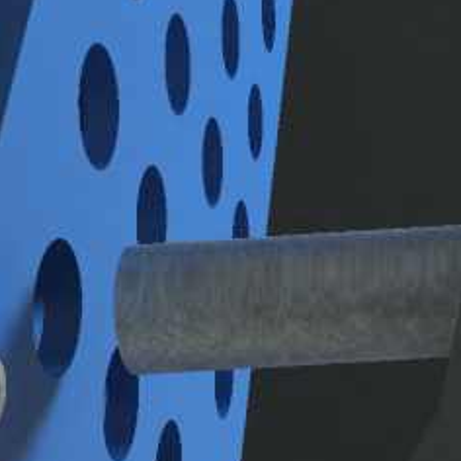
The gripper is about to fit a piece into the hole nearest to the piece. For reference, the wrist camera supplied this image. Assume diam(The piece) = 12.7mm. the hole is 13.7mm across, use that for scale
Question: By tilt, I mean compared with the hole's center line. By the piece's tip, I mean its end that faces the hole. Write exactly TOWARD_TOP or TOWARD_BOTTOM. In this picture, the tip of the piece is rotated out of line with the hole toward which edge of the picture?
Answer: TOWARD_BOTTOM
